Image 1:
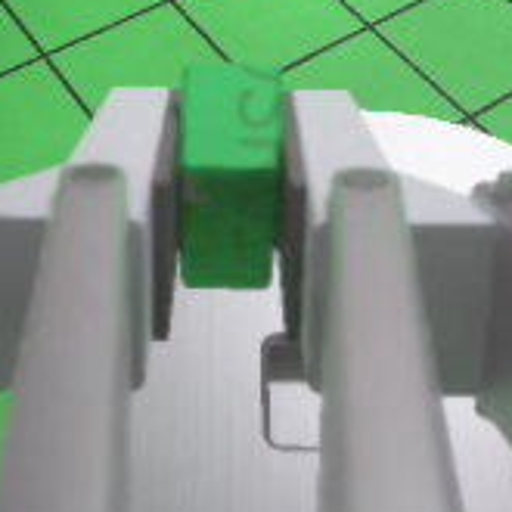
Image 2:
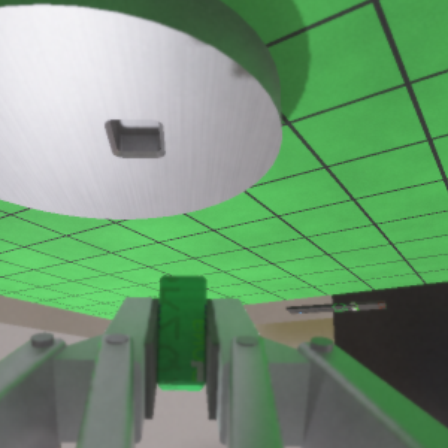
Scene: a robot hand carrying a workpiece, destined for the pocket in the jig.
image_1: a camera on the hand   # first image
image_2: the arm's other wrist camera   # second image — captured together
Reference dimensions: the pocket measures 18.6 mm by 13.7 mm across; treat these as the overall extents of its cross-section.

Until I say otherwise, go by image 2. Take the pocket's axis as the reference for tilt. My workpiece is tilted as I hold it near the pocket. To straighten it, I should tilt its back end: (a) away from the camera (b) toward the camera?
a

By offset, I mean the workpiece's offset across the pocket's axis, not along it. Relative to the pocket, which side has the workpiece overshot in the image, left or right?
Right

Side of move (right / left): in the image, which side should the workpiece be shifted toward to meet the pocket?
Left

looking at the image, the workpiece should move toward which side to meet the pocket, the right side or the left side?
the left side
